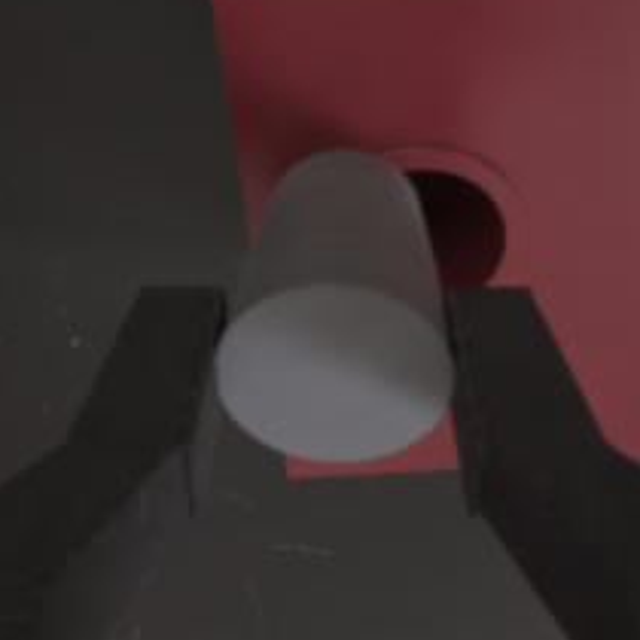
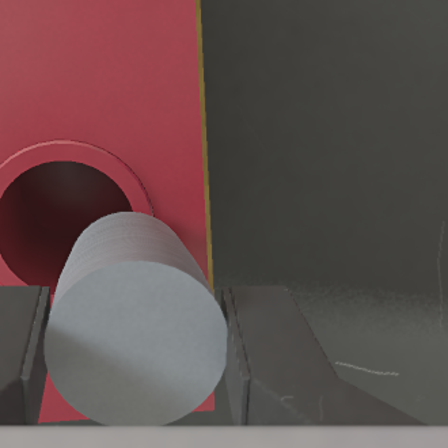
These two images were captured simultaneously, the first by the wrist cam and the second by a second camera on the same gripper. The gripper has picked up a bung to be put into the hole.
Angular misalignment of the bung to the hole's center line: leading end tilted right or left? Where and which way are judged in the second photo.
Left

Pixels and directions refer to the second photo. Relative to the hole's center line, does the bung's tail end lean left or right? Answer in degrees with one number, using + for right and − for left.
2

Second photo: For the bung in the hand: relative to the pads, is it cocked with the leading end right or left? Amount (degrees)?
Left, 3°

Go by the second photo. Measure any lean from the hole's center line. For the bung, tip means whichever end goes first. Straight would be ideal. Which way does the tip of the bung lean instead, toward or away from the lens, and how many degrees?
Away from the lens, 2°

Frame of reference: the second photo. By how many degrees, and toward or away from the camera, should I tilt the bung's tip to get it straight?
2 degrees, toward the camera.

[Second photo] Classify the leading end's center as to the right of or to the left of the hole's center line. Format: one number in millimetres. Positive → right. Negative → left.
12.1

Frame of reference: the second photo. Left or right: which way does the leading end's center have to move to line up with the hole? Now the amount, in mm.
Left, 12.1 mm

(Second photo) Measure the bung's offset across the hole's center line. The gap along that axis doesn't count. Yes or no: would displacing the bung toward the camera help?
Yes
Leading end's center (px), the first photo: [344, 216]
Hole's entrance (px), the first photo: [420, 245]
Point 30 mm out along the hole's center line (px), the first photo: [440, 379]
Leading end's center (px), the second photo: [128, 268]
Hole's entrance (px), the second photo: [65, 230]
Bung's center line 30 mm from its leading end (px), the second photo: [135, 336]
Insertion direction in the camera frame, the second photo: [0.00, -0.40, 0.92]
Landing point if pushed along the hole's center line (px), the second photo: [128, 264]
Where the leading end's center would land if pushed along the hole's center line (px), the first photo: [344, 208]
